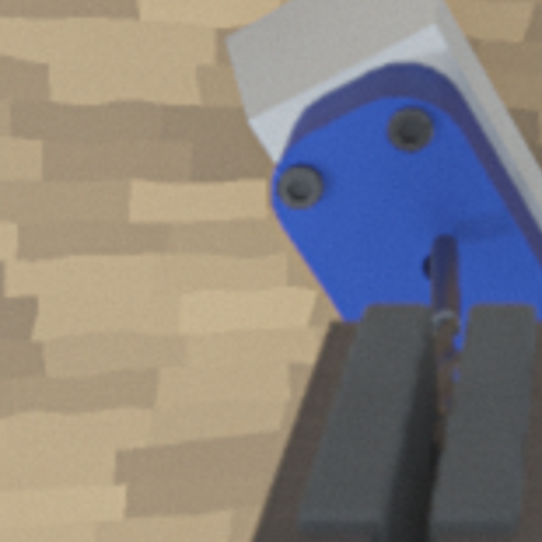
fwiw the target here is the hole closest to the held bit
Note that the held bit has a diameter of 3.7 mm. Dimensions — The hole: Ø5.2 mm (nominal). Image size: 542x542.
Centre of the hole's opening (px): (440, 266)
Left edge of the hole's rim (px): (421, 266)
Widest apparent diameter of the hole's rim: 38 px
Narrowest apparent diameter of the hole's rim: 34 px
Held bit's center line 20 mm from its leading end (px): (446, 313)
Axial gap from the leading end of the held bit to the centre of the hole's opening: 0.28 cm
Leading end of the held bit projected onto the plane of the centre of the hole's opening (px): (445, 236)
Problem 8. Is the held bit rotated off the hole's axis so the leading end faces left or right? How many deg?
1° left
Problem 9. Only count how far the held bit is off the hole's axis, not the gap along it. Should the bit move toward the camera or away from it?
away
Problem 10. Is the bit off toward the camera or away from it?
toward
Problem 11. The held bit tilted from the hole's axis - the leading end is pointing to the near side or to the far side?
Far side
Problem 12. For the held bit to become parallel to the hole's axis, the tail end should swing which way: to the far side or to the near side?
Far side
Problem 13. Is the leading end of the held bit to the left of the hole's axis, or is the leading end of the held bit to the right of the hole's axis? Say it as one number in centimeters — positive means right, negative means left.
0.04
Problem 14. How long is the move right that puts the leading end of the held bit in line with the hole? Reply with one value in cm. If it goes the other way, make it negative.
-0.04
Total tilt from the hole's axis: 3°
